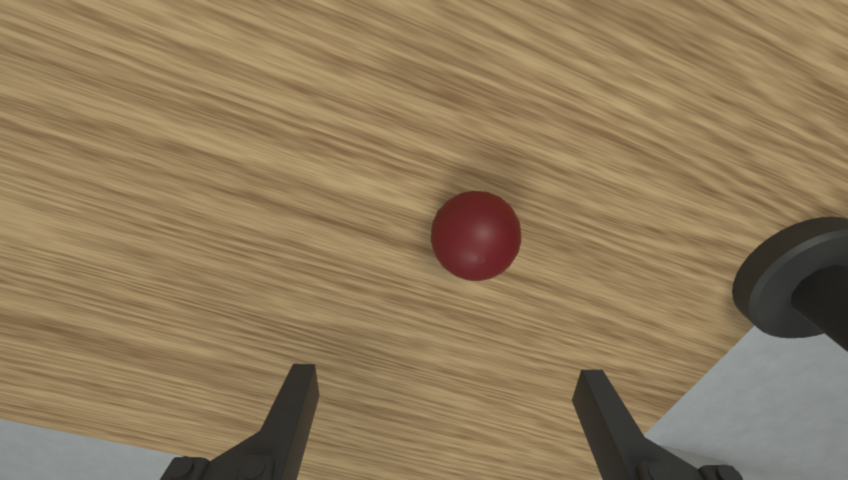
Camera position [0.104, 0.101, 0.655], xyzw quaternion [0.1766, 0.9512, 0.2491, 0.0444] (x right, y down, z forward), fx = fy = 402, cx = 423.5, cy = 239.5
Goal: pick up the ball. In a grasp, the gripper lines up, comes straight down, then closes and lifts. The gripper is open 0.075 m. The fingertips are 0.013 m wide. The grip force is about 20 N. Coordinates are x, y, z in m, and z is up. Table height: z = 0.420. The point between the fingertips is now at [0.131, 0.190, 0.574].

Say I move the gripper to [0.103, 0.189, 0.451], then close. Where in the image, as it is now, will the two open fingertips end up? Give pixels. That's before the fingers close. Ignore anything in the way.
[413, 186] and [551, 189]

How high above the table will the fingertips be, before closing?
0.031 m

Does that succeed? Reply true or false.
false

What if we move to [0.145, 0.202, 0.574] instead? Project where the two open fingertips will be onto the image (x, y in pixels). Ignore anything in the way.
[294, 417] and [537, 421]

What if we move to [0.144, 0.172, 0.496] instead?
[312, 221] and [480, 226]

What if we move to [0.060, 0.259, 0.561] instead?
[587, 427] and [790, 431]

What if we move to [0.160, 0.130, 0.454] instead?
[260, 122] and [412, 127]

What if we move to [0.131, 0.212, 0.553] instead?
[359, 373] and [567, 377]

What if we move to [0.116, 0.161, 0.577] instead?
[311, 295] and [619, 302]

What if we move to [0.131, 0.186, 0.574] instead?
[310, 371] and [573, 376]
